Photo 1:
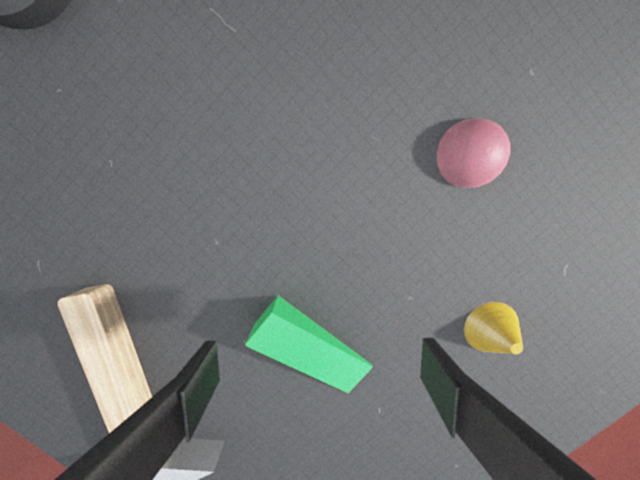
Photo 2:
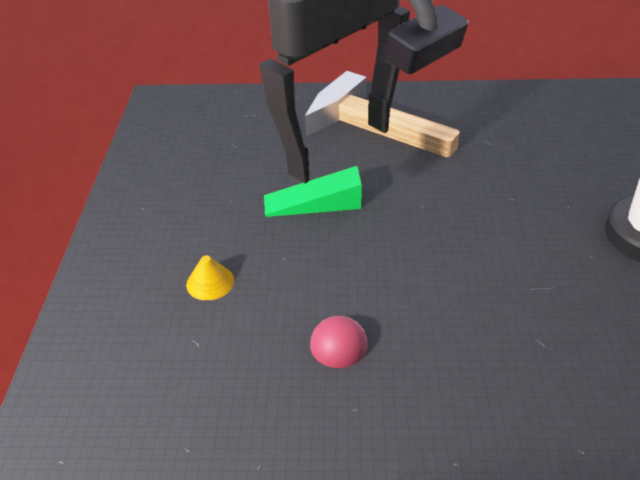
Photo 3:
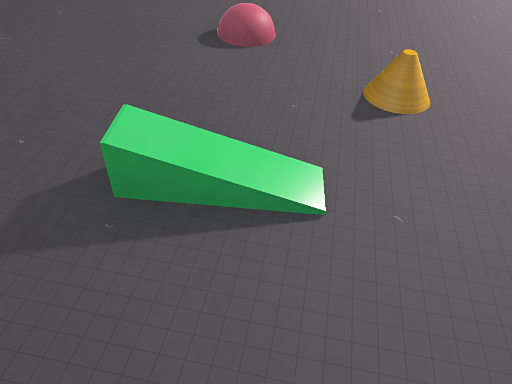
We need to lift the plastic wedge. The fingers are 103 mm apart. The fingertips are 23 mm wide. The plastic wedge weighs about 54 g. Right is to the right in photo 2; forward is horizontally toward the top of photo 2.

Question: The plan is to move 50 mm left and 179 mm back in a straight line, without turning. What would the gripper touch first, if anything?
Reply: Nothing
